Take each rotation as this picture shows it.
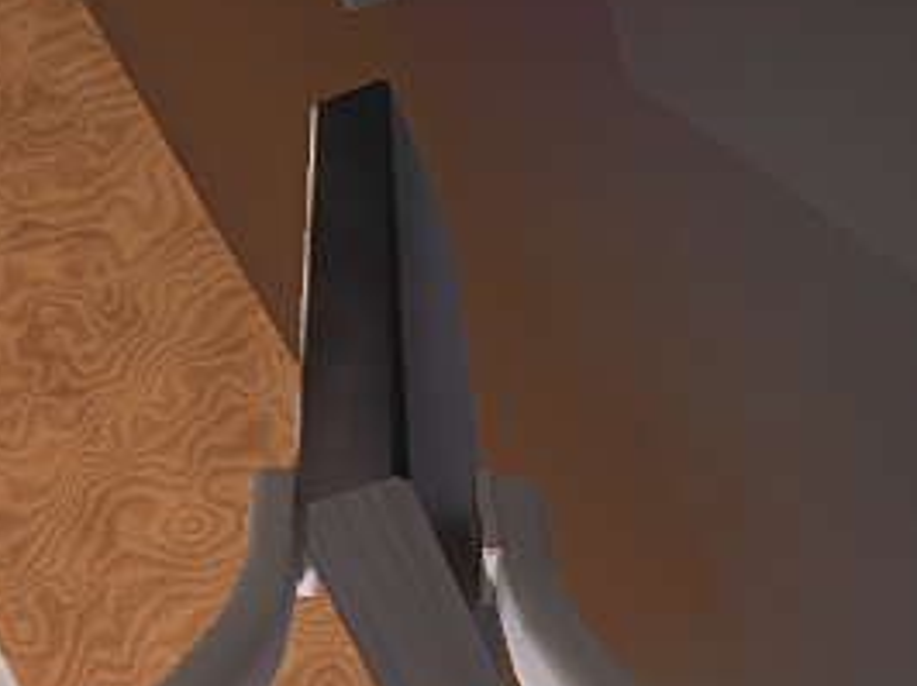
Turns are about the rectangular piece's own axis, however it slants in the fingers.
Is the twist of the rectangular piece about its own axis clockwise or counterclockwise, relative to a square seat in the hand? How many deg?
25.1 deg counterclockwise

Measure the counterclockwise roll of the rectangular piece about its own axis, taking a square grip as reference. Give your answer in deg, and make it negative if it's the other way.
25.1
